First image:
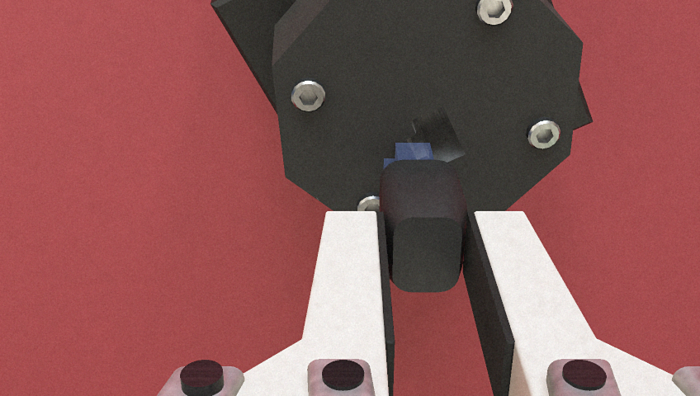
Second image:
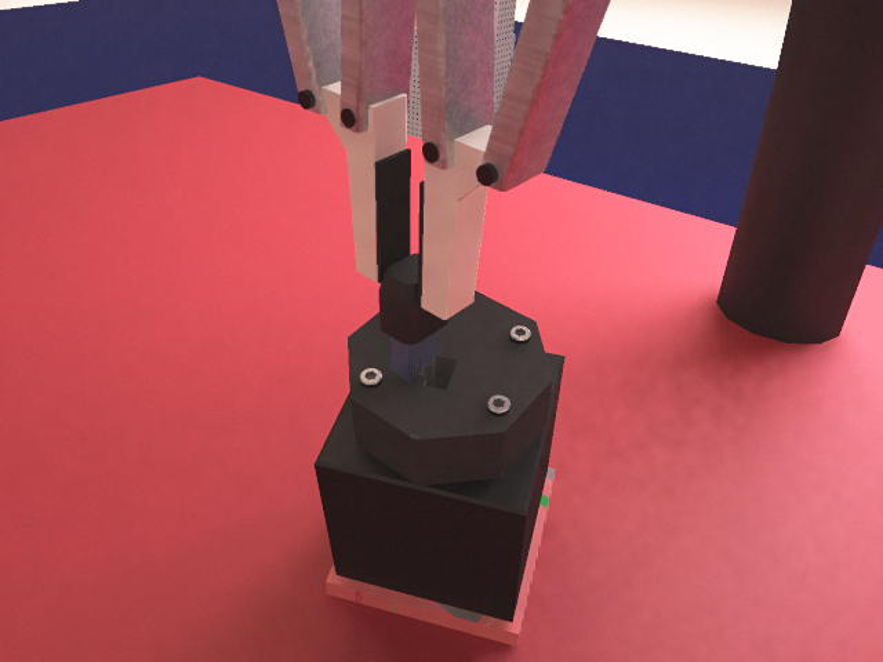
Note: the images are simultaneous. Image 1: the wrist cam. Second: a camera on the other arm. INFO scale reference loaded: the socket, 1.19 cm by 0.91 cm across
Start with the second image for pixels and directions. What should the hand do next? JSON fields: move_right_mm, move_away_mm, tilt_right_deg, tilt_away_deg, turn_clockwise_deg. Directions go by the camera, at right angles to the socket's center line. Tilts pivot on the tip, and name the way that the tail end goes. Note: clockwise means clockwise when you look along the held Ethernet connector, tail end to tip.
{"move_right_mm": 7.5, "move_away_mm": 0.2, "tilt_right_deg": -2, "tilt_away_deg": -7, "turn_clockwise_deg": -26}
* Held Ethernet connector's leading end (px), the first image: x=411, y=169
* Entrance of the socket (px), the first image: x=438, y=138
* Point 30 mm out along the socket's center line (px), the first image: x=466, y=226
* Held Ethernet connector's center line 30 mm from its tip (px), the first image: x=425, y=245
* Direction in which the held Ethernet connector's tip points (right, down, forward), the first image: [0.00, -0.44, 0.90]
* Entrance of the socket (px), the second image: x=440, y=372
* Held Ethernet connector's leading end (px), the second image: x=413, y=366
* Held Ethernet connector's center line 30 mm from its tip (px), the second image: x=415, y=278
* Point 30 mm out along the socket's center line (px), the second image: x=439, y=294
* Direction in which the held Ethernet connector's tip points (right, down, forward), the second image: [-0.03, 0.80, 0.61]
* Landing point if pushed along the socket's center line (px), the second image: x=414, y=373
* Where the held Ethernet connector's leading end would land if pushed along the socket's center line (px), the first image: x=409, y=162
